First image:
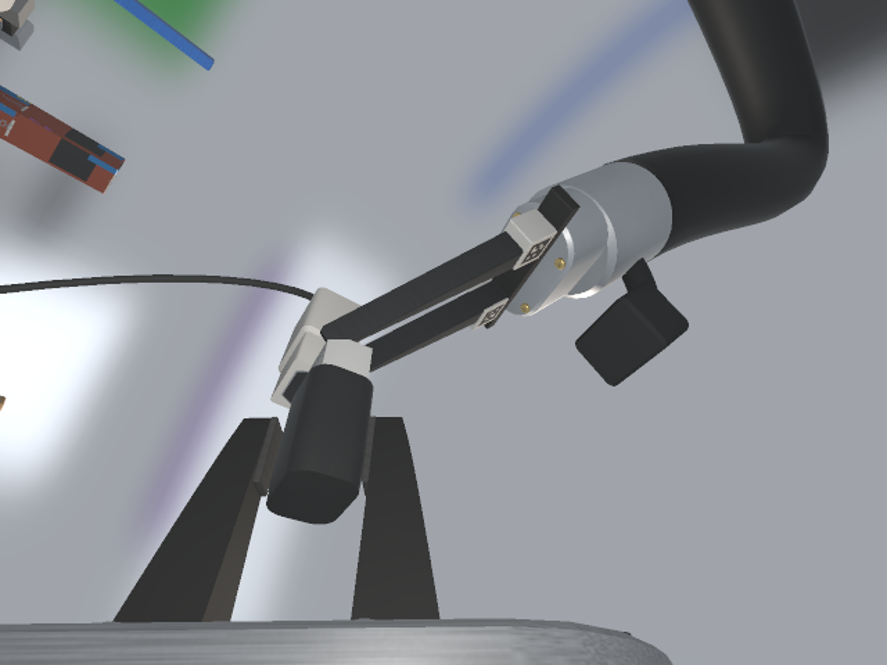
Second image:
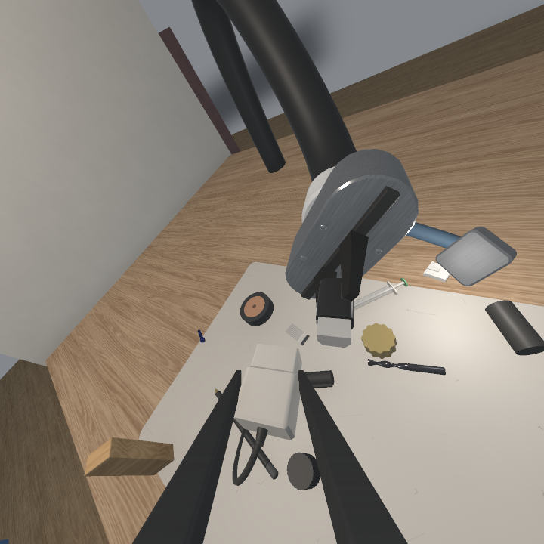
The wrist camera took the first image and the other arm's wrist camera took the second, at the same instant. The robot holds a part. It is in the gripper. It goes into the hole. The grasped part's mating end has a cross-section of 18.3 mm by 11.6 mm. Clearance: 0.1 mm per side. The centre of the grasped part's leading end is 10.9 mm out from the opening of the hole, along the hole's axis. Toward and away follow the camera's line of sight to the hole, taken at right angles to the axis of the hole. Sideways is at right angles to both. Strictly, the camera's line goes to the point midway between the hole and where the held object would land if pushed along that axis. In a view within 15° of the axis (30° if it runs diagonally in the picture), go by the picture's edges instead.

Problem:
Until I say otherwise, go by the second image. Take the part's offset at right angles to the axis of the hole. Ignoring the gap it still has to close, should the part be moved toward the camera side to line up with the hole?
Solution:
No
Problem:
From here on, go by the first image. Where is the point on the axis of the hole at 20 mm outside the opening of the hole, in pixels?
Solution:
[290, 441]
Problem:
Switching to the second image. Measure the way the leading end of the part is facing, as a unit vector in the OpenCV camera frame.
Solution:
[-0.23, 0.71, -0.67]
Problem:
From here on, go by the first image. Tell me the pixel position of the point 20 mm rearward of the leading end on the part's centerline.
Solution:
[327, 419]
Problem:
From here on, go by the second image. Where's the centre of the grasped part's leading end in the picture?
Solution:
[333, 341]
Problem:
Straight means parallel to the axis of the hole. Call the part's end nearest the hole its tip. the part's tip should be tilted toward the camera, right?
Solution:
yes
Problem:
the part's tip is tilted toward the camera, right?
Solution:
no
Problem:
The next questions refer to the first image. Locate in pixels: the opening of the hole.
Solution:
[306, 390]
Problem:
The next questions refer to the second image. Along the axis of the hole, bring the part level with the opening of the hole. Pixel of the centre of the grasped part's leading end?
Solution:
[332, 360]
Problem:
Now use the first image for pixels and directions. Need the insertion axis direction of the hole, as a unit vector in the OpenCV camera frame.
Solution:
[0.04, -0.65, 0.76]
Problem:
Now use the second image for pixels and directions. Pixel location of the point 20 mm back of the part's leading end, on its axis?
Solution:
[334, 312]
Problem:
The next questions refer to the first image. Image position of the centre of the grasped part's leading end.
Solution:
[339, 361]
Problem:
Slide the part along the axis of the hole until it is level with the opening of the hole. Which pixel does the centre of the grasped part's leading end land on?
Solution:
[346, 335]
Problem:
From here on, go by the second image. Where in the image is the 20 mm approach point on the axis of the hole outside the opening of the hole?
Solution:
[286, 324]
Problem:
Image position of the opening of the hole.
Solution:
[279, 353]
